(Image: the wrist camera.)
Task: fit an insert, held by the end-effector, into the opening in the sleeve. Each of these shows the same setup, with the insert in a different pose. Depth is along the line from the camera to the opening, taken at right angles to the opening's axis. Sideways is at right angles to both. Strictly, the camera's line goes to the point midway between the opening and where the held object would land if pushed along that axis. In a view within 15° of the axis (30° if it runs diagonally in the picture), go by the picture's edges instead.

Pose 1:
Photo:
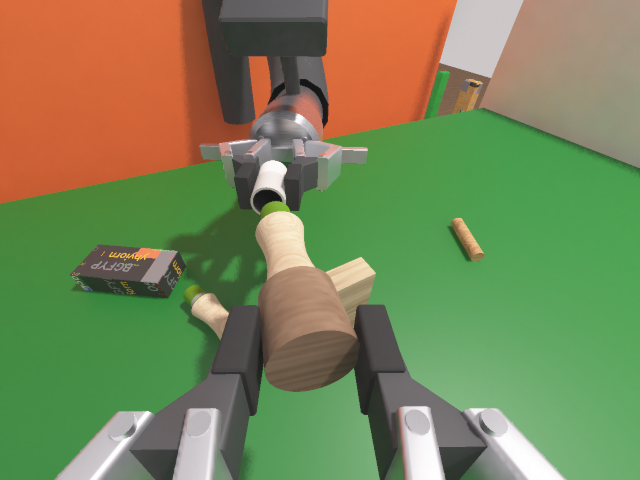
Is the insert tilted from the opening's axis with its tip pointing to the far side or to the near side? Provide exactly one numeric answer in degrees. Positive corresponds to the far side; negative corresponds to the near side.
+8

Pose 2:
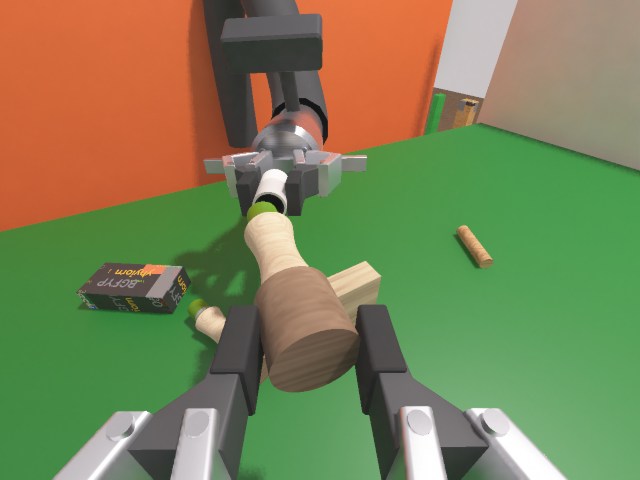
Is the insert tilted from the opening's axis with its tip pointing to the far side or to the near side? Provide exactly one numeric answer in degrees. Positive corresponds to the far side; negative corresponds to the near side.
+6

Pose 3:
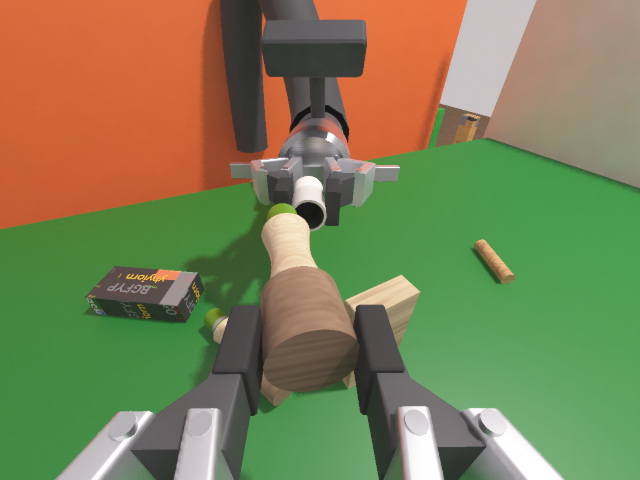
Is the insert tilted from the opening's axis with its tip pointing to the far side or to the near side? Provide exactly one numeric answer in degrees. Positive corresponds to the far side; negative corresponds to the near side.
+1

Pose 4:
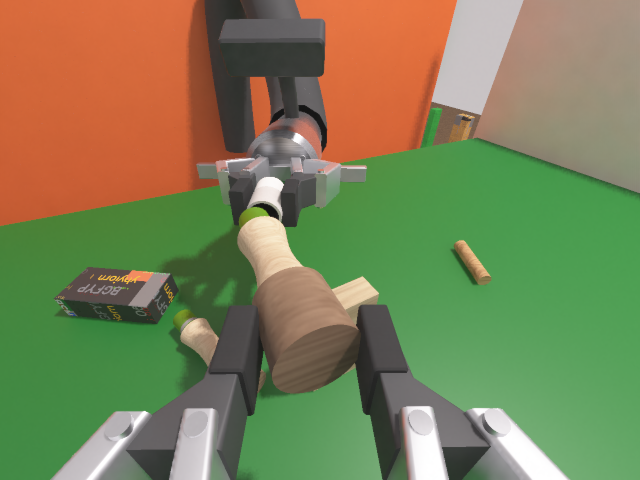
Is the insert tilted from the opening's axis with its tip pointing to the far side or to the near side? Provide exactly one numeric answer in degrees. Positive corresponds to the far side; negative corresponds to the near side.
+8
